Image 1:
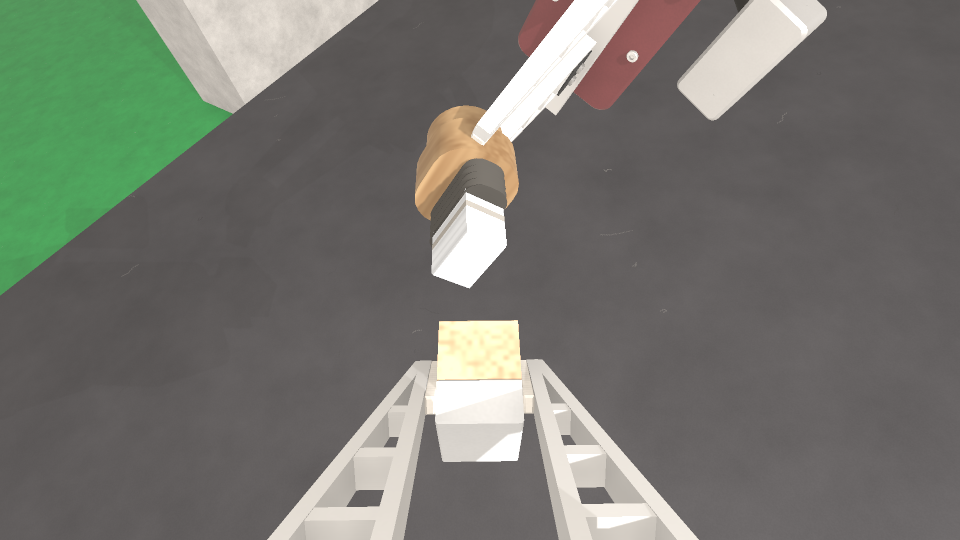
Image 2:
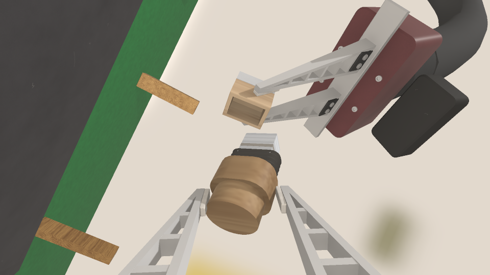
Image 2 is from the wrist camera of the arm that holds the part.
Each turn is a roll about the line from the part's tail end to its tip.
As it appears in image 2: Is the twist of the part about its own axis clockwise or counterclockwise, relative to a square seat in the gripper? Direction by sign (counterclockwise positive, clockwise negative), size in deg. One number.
13
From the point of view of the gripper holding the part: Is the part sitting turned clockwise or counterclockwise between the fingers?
Counterclockwise
